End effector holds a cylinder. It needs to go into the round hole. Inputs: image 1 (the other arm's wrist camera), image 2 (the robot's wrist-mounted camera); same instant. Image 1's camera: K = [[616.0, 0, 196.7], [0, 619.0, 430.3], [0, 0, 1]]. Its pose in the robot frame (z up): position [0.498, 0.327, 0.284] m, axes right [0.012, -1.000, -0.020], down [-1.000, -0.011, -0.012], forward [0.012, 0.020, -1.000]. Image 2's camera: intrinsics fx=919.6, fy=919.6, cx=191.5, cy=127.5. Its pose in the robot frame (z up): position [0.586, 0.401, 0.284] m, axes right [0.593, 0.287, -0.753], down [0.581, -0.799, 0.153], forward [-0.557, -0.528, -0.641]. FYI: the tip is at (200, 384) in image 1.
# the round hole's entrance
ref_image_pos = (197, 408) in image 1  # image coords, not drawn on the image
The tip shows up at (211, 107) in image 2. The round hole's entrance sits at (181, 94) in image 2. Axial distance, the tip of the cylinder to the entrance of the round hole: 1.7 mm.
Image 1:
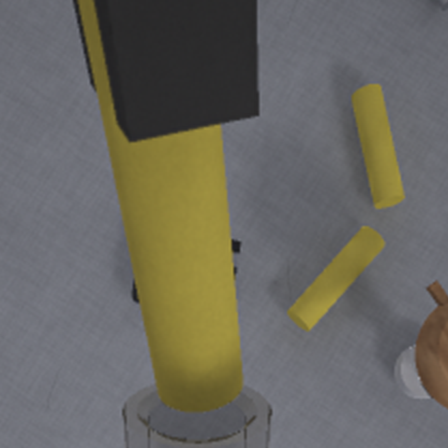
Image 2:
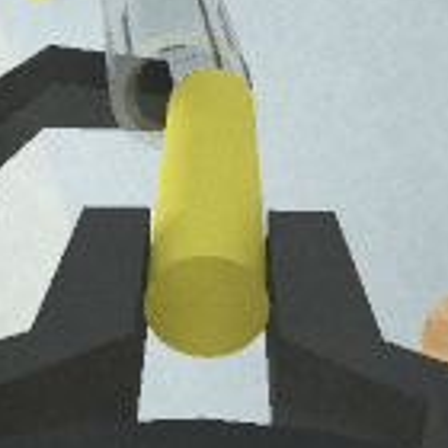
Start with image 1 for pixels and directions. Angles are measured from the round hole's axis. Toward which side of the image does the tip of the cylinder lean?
Right

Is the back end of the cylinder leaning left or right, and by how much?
Left, 7°

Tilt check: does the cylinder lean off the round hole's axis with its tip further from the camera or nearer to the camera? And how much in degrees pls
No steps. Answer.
further, 12 degrees

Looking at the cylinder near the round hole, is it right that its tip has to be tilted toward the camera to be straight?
Yes

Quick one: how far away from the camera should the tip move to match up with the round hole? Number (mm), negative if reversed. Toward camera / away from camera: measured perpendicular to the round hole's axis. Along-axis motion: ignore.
-5

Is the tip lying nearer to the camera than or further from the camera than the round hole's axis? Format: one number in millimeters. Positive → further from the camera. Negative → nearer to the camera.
5
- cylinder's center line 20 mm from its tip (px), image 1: (182, 264)
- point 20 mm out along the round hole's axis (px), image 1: (197, 274)
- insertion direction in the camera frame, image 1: [0.00, 0.87, 0.49]
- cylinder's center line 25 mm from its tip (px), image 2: (209, 187)
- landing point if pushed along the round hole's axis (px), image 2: (209, 101)
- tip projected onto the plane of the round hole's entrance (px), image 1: (200, 394)

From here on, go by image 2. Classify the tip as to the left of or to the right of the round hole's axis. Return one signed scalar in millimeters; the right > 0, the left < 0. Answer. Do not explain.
4

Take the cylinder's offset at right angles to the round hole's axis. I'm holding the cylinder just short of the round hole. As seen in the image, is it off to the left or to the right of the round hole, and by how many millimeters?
To the right, 4 mm

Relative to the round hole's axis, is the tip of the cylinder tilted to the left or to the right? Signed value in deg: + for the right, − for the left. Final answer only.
7
